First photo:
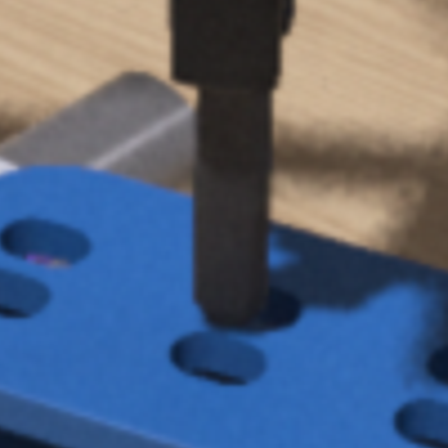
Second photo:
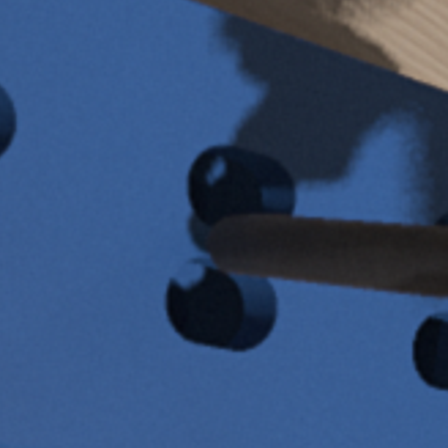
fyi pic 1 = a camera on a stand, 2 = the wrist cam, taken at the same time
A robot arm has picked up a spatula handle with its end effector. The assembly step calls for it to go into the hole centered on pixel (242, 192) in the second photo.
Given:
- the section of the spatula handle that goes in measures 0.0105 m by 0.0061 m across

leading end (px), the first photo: x=229, y=317
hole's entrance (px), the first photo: x=255, y=305
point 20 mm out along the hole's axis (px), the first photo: x=259, y=191
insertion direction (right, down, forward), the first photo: [-0.05, 0.85, 0.53]
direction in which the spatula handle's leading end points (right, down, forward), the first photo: [-0.05, 0.79, 0.61]
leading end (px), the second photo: x=231, y=241
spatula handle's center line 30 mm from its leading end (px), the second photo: x=403, y=257
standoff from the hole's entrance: 1.8 mm
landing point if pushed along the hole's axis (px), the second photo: x=222, y=242
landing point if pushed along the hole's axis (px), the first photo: x=228, y=327

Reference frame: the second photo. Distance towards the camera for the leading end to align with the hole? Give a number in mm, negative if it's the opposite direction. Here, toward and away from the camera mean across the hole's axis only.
-3.1

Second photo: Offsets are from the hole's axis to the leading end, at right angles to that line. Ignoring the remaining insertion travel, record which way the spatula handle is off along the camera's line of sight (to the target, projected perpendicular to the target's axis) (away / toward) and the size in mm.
Toward, 3.1 mm

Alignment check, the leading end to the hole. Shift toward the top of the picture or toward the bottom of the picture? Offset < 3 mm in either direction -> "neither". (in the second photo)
up

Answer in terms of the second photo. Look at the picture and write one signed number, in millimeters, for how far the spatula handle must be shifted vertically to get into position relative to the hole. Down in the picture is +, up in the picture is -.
-5.2 mm

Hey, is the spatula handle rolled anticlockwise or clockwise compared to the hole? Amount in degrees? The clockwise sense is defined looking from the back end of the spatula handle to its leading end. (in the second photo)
anticlockwise, 15 degrees

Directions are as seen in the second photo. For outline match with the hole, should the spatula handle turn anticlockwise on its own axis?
no

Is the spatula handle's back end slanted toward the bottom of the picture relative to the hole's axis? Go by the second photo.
yes

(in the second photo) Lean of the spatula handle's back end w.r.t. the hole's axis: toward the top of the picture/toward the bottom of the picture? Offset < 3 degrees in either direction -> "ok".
down
